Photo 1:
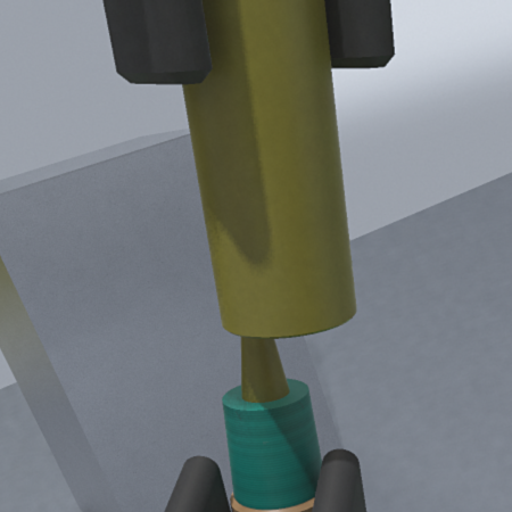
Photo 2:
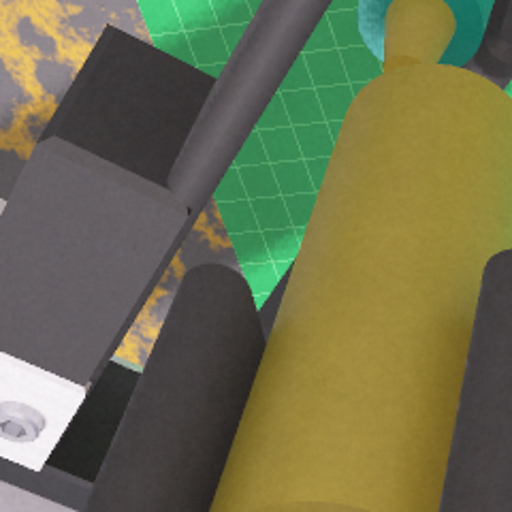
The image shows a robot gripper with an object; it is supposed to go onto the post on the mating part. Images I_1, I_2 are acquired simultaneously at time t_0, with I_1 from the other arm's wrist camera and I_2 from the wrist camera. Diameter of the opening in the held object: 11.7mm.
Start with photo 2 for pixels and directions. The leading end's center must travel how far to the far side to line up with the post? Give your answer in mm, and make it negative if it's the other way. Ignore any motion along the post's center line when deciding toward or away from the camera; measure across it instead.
-4
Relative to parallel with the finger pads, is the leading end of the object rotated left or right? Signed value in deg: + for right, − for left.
0
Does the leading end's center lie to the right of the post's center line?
yes
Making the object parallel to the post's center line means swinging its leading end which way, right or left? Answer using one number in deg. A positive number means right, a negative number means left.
0
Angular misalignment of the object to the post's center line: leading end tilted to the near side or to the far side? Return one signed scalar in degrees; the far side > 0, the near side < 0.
0
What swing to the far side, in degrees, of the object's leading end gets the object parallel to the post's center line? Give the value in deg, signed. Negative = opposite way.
0
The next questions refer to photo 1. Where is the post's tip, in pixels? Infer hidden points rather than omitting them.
(255, 326)
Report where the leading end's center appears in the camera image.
(290, 318)
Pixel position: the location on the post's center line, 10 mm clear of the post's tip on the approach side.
(241, 233)
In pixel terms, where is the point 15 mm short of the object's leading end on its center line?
(270, 170)
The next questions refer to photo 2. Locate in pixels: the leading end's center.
(438, 143)
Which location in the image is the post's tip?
(405, 74)
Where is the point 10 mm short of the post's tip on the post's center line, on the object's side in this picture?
(382, 148)
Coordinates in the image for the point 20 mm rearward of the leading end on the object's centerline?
(396, 312)
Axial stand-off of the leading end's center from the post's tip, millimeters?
2 mm
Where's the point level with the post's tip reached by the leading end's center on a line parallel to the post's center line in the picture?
(441, 132)
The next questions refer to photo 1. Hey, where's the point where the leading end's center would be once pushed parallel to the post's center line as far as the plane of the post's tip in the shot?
(292, 332)
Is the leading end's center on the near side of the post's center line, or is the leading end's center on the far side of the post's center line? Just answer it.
near side
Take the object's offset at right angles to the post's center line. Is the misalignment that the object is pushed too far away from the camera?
No
